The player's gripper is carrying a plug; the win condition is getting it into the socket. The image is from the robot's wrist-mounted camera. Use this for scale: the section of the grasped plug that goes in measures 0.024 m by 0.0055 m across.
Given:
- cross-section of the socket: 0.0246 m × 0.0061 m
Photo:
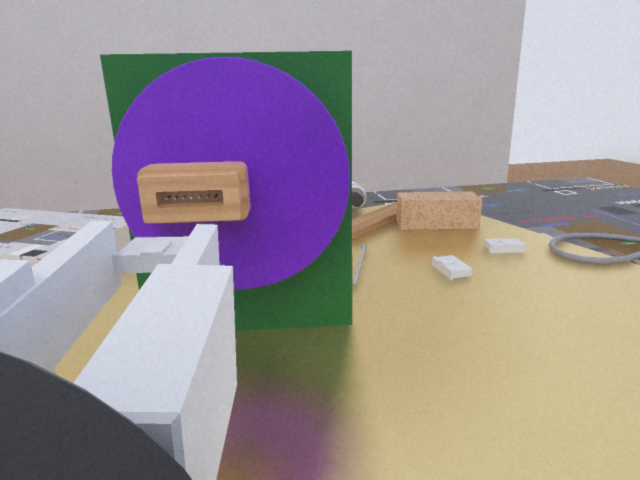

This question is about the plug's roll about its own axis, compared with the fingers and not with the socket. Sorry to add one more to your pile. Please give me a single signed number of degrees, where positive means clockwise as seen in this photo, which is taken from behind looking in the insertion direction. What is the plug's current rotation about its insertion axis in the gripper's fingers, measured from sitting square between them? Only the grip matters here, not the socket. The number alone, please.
-5

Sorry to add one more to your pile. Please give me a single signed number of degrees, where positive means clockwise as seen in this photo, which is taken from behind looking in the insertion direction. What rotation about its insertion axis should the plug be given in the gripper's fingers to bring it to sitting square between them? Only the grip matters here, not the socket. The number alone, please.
5

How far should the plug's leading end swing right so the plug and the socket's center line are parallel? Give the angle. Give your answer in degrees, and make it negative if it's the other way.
-7

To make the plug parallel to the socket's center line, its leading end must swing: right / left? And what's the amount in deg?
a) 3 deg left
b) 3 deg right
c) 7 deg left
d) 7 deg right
c

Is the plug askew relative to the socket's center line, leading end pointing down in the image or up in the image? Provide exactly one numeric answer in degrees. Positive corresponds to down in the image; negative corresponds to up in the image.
-5

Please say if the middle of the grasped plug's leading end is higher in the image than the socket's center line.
no

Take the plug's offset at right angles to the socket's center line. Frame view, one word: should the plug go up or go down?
up

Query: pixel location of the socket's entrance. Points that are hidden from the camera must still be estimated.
(190, 198)

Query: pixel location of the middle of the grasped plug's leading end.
(171, 244)

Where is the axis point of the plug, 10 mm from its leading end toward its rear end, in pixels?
(159, 257)

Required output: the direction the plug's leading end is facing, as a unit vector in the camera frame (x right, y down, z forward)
[0.05, -0.38, 0.92]

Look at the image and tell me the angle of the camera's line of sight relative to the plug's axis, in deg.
33 deg

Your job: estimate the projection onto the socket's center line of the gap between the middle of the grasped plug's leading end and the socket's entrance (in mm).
21.7 mm

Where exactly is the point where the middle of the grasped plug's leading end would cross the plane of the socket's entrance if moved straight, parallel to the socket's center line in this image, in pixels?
(186, 225)

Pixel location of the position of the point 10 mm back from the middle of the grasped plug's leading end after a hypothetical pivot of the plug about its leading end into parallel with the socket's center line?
(162, 254)
